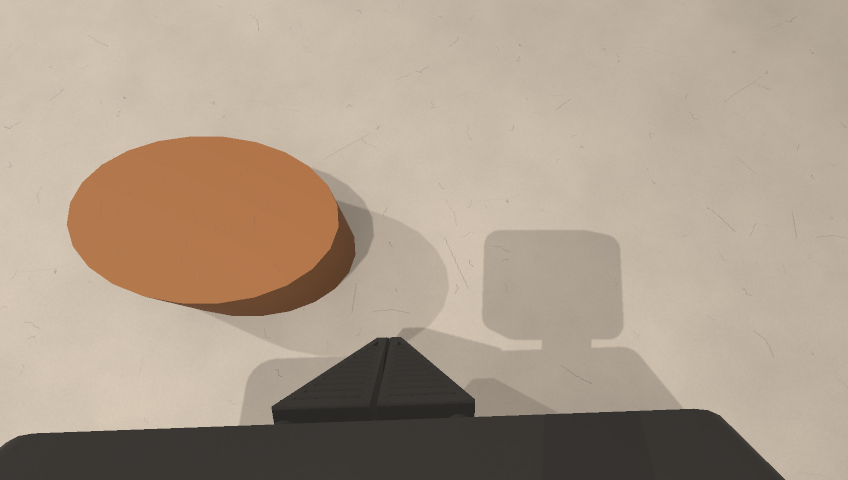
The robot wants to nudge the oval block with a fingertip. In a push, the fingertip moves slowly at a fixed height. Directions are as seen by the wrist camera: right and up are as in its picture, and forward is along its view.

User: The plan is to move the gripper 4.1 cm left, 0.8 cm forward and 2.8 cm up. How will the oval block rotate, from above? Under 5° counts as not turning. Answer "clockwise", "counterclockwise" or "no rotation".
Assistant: no rotation
